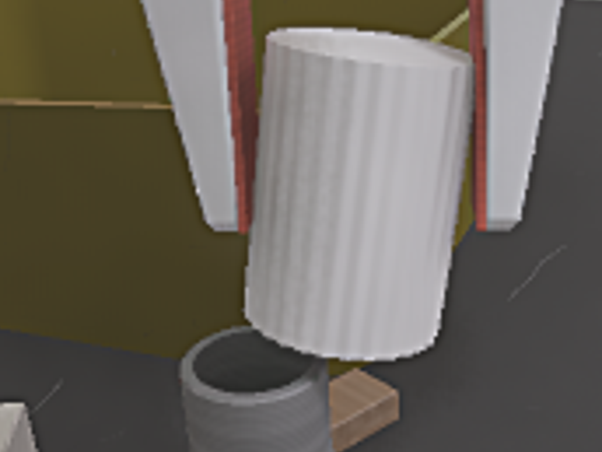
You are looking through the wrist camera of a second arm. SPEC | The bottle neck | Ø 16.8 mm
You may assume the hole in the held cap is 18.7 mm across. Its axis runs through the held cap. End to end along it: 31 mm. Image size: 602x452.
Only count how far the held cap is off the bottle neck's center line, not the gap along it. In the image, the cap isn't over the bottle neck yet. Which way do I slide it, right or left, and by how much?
Left, 10.4 mm

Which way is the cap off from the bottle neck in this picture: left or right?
right

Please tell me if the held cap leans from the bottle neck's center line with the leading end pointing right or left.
Left

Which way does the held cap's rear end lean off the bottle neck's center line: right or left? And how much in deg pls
Right, 9°

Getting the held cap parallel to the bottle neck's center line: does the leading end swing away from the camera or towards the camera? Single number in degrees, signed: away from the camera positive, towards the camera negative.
5

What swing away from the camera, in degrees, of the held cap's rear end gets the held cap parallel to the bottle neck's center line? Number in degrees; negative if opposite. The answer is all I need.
-5

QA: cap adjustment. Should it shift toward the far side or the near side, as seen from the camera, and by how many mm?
Near side, 3.4 mm

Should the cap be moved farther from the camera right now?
No

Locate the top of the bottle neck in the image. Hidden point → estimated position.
[252, 360]

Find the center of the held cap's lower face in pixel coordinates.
[341, 317]

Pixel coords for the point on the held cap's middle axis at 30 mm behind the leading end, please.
[372, 56]

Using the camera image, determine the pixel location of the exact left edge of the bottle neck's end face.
[179, 365]

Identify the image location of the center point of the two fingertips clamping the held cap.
[364, 216]

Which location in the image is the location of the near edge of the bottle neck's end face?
[252, 401]

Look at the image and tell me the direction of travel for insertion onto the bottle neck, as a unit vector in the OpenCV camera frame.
[0.10, 0.80, 0.59]

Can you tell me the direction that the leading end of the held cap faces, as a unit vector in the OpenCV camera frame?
[-0.07, 0.85, 0.52]

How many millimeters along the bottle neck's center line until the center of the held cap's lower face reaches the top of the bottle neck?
2.9 mm

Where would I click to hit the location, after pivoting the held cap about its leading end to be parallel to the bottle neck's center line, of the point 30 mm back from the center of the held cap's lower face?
[326, 61]

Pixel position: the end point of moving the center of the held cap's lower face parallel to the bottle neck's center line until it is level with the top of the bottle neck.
[342, 338]
